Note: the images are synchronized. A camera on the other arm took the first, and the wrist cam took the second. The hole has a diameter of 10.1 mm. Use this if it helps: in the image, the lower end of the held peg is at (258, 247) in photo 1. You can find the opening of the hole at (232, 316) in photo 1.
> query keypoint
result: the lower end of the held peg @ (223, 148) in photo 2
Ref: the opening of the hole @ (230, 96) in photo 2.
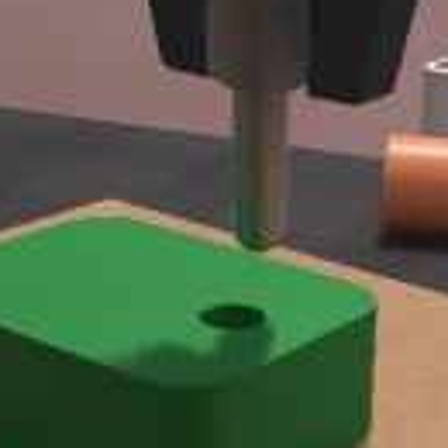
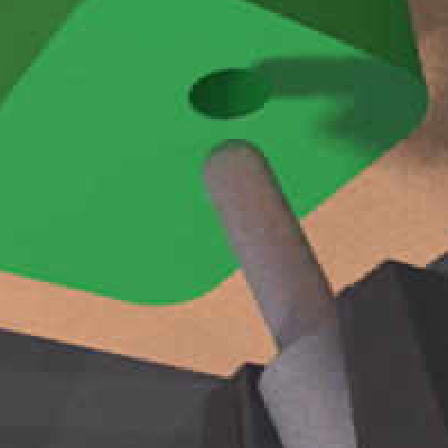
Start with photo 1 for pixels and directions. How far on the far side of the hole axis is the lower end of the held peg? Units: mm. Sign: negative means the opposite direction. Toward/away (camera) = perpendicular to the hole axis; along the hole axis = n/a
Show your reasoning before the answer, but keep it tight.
Photo 1: leading end at (258, 247), hole at (232, 316)
Photo 2: leading end at (223, 148), hole at (230, 96)
Let g be the gap along the axis, d the offset away from photo 1's camera, and s the offset to the right in photo 1
s ≈ 3.9 mm
In photo 1 it looks 10.2 mm out along the axis: 0.93 g + 0.38 d = 10.2
In photo 2 it looks -1.3 mm across the axis (right is positive): -1.0 d - 0.03 s = -1.3
Solving: g = 10.5 mm, d = 1.2 mm
Answer: +1.2
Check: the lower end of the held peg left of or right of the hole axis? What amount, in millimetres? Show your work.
Leading end at (258, 247), hole at (232, 316)
Gap along the axis ≈ 10.6 mm
Pushed straight in, it lands at (257, 313)
Its miss has a component of 25.5 px right
Scale that way ≈ 6.58 px/mm
Offset = 25.5 / 6.58 = 3.9 mm
Answer: 3.9 mm right
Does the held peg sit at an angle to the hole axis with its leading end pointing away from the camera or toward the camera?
away
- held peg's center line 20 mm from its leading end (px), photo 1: (260, 129)
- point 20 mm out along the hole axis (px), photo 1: (231, 187)
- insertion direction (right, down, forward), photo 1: [-0.05, 0.88, 0.47]
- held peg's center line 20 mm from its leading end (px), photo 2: (290, 287)
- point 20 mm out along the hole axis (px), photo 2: (244, 233)
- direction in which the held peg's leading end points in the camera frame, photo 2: [-0.36, -0.81, 0.46]
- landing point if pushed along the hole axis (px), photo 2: (217, 77)
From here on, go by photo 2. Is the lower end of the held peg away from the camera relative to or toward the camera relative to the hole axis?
toward
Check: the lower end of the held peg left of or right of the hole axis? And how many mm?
1.4 mm left
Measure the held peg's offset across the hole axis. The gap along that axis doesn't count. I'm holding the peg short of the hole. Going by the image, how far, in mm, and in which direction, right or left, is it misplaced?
1.4 mm, left
